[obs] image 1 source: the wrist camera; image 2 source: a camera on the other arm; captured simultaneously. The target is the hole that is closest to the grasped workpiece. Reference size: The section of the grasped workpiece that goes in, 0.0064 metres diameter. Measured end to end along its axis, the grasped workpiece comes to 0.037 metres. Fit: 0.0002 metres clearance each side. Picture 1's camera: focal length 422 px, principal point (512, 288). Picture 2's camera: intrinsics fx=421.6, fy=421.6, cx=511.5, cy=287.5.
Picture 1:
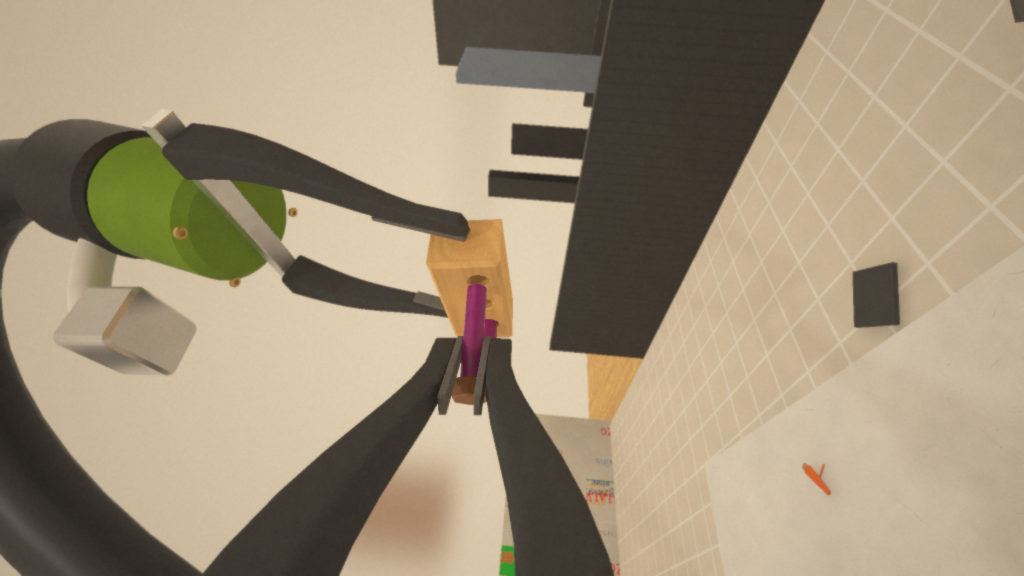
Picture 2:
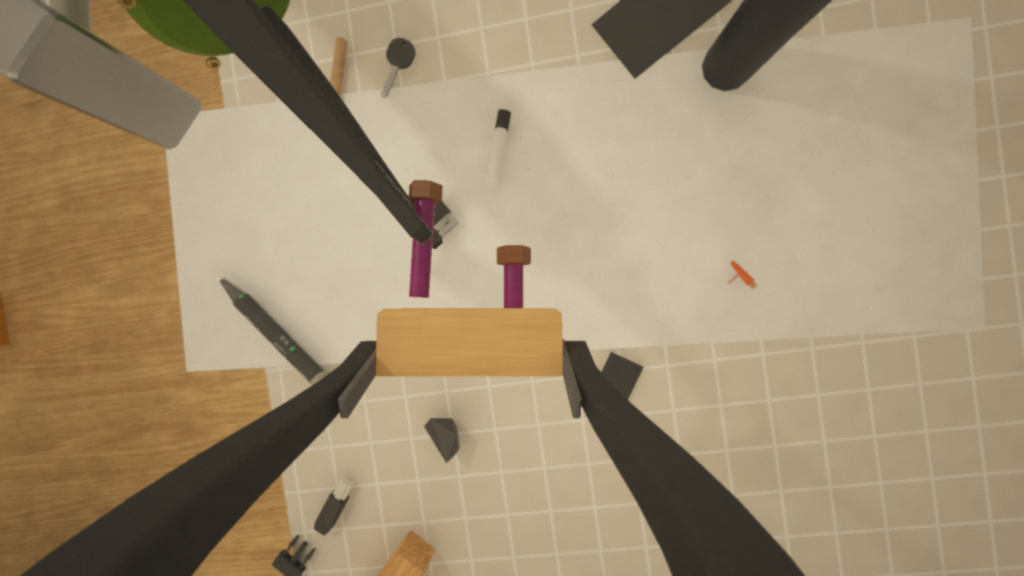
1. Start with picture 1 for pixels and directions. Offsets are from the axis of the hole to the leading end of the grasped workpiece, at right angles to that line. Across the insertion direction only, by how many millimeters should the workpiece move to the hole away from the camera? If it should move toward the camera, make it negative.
+1 mm
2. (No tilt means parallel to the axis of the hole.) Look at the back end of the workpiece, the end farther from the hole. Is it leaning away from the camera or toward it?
Away
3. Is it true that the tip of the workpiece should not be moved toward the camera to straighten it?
Yes
